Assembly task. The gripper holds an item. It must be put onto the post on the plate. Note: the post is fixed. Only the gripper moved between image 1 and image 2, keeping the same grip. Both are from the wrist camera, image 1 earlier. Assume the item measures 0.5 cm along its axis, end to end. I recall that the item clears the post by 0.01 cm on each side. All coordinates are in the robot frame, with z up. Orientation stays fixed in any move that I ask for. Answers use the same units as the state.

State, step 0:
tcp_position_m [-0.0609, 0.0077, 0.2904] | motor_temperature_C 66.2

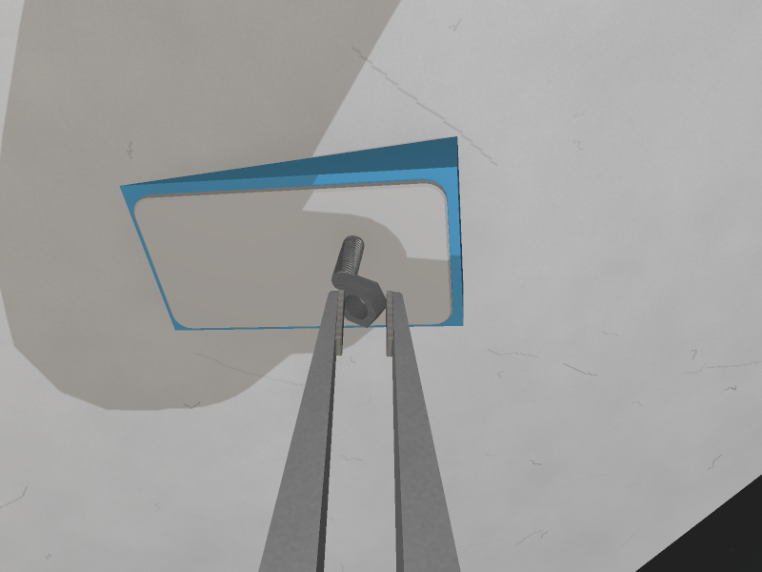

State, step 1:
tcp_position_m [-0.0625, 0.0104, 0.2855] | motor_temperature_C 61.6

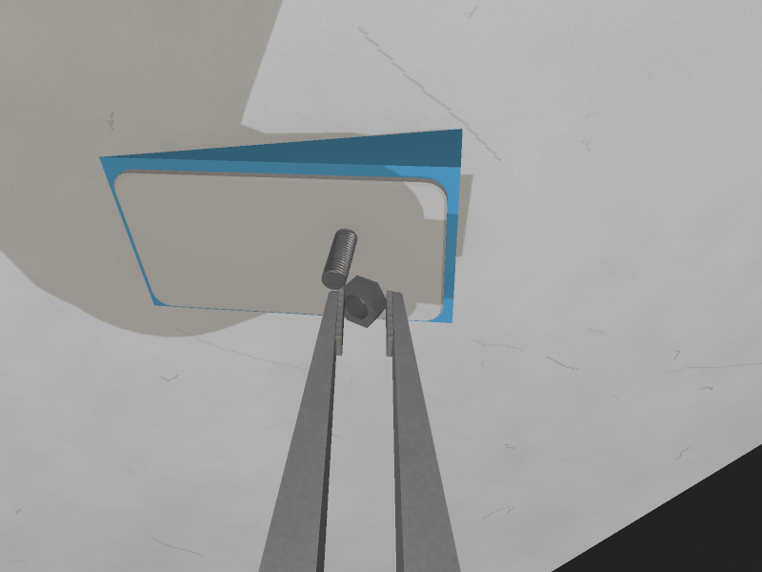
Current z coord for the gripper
0.2855
